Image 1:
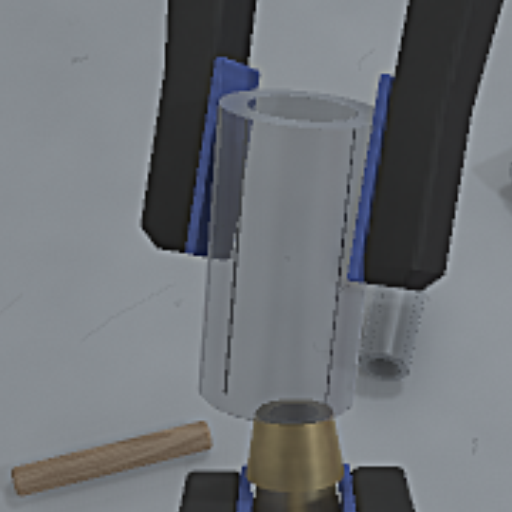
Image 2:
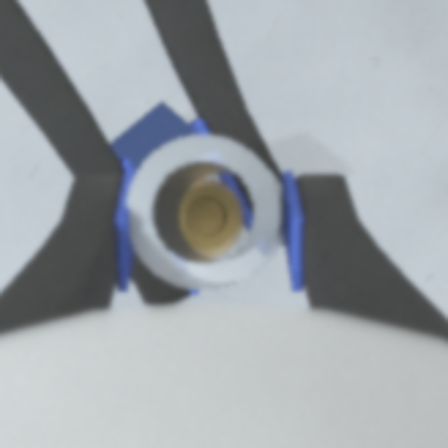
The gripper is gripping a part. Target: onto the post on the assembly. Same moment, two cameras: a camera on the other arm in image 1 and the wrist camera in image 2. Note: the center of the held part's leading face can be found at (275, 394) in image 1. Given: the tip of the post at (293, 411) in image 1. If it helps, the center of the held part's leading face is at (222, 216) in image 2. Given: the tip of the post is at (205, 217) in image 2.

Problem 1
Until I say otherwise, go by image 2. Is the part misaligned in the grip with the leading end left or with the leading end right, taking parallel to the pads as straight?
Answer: right
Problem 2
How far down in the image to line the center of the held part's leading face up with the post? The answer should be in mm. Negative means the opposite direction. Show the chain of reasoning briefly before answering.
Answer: Leading end at (222, 216), post at (205, 217)
Gap along the axis ≈ 1.7 mm
Pushed straight on, it lands at (222, 216)
Its miss has a component of 0.9 px up in the image
Scale that way ≈ 8.02 px/mm
Offset = 0.9 / 8.02 = 0.1 mm
Final answer: 0.1
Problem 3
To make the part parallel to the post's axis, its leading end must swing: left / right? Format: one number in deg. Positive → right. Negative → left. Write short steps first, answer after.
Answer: Leading end at (222, 216)
30 mm back along its center line: (202, 212)
If it were straight, that would be at (238, 211)
The difference has a component of 35.3 px left
At about 9.48 px/mm, that's 35.3 / 9.48 = 3.7 mm
Its rear end leans asin(3.7 / 30) = 7° that way, so its leading end points right
Final answer: -7
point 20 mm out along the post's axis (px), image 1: (289, 223)
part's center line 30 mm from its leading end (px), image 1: (301, 110)
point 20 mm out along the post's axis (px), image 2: (213, 214)
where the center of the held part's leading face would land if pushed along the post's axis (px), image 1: (276, 409)
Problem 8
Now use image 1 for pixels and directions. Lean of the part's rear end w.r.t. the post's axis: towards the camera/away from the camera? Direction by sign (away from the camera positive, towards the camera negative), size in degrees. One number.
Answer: -3
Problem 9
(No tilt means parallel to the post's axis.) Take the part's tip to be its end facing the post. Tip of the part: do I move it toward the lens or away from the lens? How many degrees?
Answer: Toward the lens, 3°
